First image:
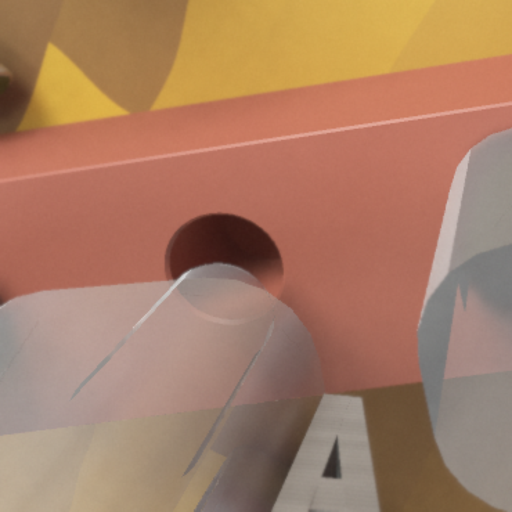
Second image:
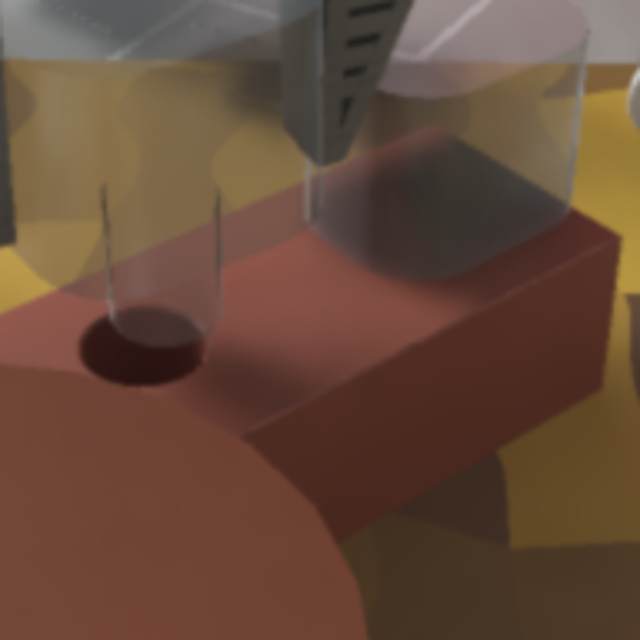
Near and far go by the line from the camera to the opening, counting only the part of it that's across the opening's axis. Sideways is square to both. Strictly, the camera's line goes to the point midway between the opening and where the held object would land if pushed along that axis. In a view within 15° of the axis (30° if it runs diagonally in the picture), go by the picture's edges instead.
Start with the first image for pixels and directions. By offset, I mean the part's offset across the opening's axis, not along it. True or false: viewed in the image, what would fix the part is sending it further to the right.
False
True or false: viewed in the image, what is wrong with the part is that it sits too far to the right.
True
